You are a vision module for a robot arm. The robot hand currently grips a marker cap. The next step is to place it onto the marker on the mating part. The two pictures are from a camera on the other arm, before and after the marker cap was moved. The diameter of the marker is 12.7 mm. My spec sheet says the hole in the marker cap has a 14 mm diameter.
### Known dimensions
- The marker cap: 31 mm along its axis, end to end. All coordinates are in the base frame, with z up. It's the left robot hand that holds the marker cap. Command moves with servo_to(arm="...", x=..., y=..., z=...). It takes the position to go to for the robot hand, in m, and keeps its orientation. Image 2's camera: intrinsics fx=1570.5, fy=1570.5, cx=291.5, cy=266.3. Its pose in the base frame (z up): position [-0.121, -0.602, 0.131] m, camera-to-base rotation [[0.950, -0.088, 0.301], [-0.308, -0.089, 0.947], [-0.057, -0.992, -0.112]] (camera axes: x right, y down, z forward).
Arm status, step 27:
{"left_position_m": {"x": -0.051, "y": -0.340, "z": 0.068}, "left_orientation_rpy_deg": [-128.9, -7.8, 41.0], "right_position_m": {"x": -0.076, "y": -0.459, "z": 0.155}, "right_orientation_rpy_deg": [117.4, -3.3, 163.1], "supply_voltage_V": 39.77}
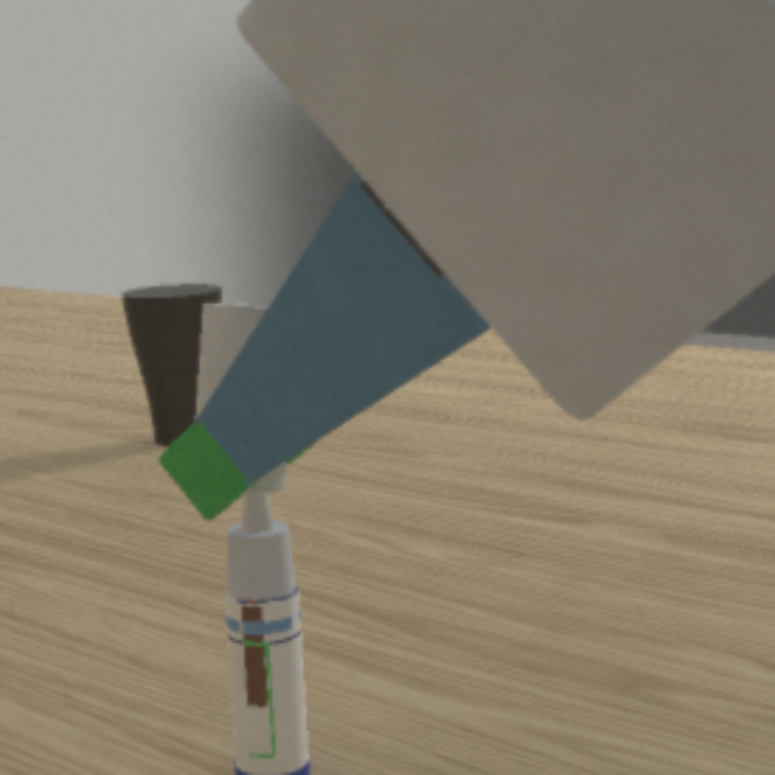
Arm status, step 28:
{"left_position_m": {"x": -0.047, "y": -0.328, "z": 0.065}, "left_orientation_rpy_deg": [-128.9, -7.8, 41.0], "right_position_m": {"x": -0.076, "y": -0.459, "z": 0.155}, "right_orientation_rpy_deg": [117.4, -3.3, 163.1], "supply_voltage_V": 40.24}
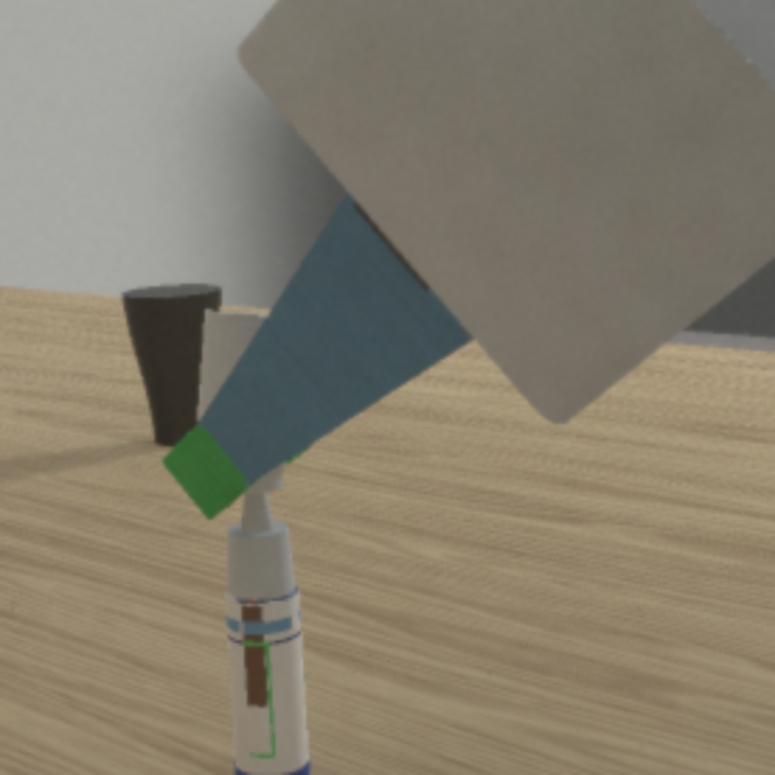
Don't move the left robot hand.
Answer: servo_to(arm="left", x=-0.047, y=-0.328, z=0.065)
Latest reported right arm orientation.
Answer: [117.4, -3.3, 163.1]
